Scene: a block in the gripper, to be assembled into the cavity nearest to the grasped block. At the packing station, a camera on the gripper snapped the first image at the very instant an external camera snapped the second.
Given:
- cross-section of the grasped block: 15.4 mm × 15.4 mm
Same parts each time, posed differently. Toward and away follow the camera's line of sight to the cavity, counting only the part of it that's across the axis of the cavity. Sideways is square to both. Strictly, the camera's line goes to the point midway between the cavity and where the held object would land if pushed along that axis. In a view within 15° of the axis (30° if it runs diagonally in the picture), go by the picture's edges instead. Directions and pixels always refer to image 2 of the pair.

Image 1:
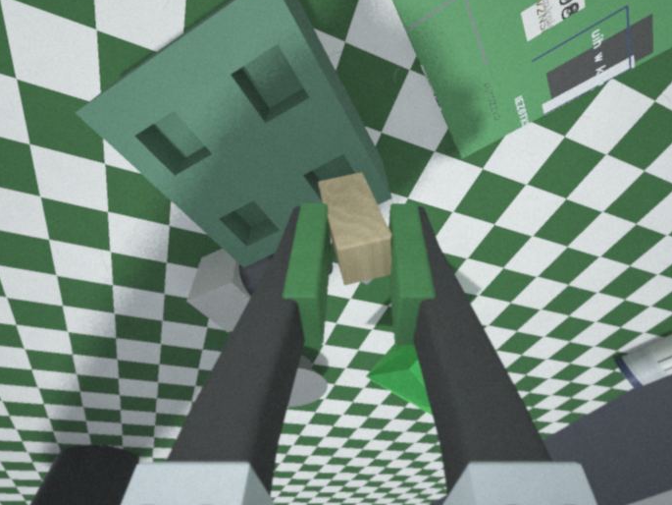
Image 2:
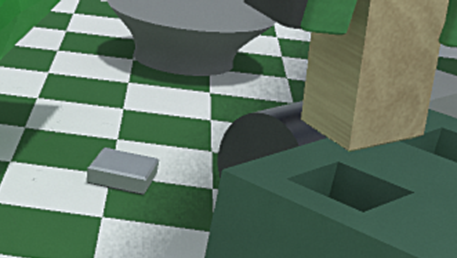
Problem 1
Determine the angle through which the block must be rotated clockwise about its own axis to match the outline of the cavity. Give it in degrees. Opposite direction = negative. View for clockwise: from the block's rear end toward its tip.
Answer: -21
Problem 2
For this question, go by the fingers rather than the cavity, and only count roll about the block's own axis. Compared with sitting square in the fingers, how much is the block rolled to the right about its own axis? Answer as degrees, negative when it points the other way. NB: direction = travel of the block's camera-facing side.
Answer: 6

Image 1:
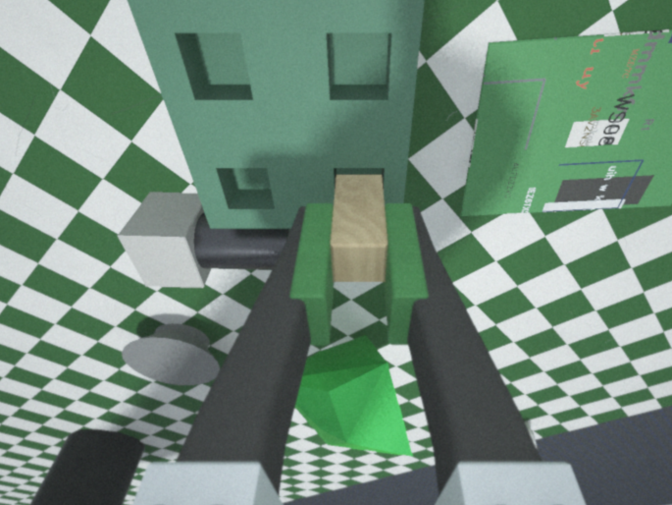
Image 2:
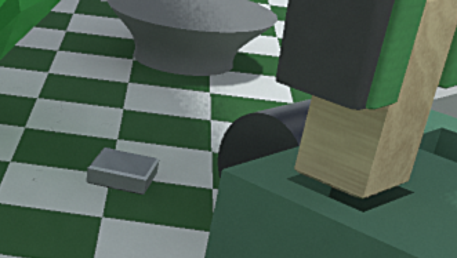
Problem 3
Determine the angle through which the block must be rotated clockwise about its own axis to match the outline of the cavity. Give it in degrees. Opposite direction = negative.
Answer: 0
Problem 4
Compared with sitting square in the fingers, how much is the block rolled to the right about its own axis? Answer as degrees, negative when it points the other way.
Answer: 0

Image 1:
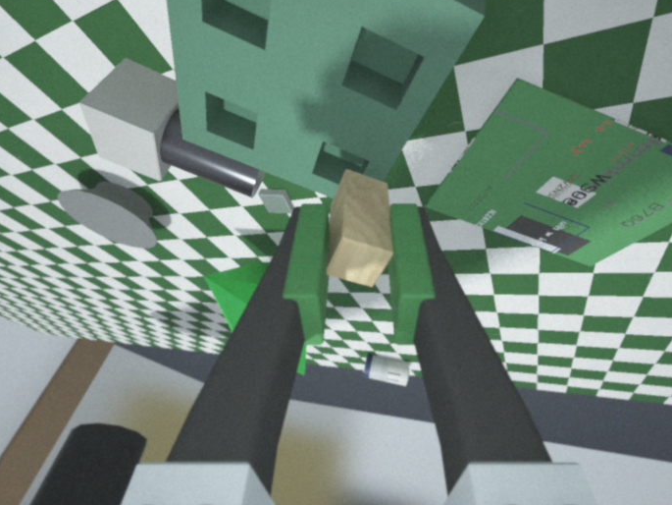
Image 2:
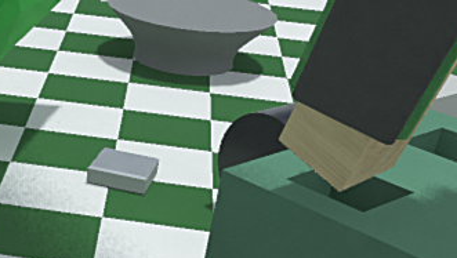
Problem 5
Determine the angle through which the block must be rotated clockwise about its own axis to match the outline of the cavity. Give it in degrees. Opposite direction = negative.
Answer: -1
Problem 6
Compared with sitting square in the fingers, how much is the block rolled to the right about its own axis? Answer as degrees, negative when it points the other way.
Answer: -22

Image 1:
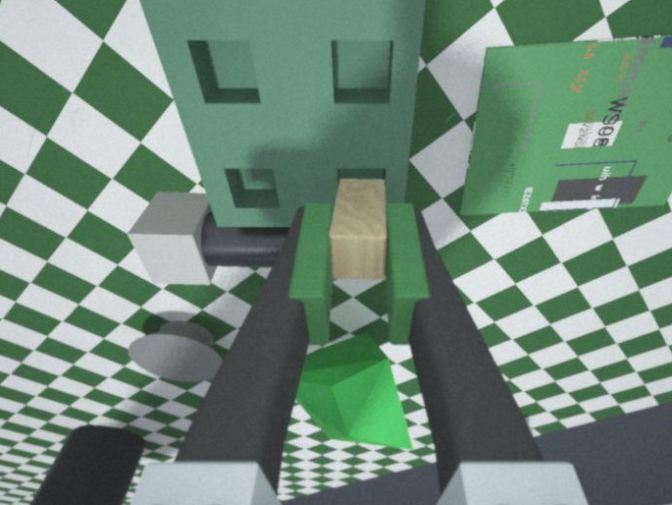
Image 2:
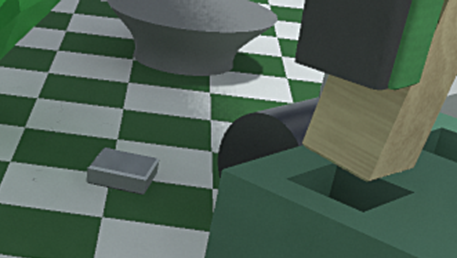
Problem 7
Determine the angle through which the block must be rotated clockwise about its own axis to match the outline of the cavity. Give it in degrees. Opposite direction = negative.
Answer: 0
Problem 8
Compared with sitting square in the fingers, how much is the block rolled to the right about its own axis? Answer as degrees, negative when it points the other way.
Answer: 0

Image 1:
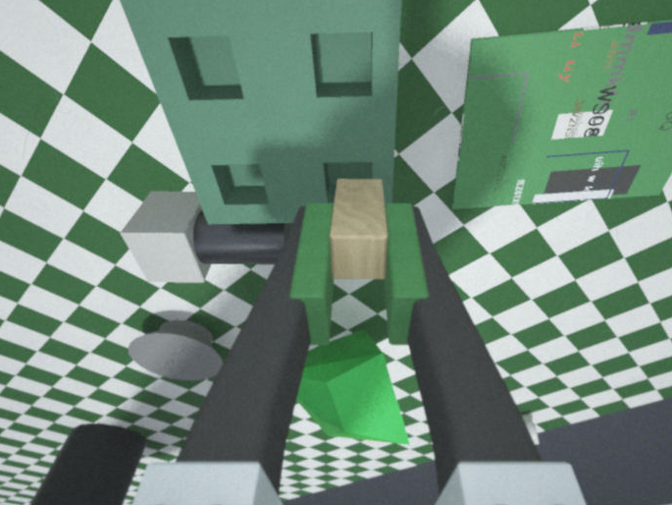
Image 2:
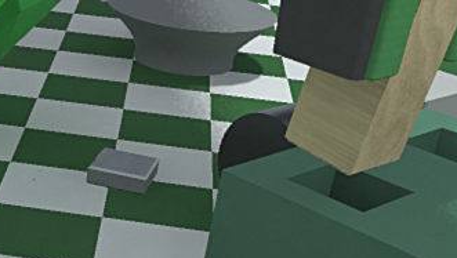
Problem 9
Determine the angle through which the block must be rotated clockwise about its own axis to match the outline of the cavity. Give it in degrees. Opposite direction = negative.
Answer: -1
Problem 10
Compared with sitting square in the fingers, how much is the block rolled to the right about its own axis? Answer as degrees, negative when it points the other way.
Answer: 0
